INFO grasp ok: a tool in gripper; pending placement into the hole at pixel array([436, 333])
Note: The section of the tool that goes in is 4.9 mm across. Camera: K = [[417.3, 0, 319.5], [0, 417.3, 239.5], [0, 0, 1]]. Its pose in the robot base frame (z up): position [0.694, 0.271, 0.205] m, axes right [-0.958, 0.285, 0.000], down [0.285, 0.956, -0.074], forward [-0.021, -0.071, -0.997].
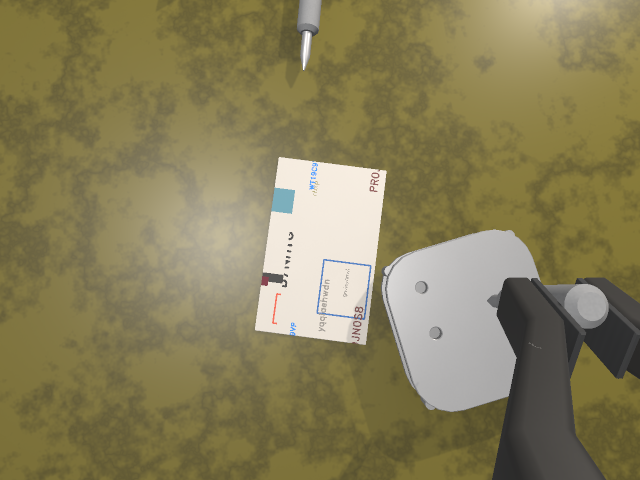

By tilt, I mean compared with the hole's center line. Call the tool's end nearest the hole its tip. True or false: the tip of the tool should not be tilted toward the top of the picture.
False
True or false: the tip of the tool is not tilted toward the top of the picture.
True
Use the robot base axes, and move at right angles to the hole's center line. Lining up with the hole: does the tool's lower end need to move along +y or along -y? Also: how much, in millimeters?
11.2 mm +y
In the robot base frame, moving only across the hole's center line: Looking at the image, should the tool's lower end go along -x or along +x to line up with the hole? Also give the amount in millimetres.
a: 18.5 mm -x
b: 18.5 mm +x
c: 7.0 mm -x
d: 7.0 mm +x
b
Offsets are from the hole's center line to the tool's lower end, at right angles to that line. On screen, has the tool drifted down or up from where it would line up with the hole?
Up
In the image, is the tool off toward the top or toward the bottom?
Top
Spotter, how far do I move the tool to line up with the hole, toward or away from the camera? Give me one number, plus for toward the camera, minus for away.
+8.7 mm
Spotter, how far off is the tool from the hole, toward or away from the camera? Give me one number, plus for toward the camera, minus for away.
-8.7 mm
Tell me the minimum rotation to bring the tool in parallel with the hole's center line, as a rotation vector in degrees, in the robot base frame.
[-3, 1, 0]
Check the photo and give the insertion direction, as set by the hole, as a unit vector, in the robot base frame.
[0.00, 0.00, -1.00]
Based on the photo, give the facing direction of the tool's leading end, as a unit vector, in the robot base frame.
[0.02, 0.05, -1.00]
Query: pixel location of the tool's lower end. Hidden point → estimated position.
(487, 300)
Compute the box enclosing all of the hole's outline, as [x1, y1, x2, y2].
[430, 327, 442, 339]
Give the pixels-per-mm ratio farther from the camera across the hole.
2.3
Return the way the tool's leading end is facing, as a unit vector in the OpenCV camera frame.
[0.00, 0.12, 0.99]
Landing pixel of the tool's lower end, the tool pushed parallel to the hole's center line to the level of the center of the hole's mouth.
(467, 297)
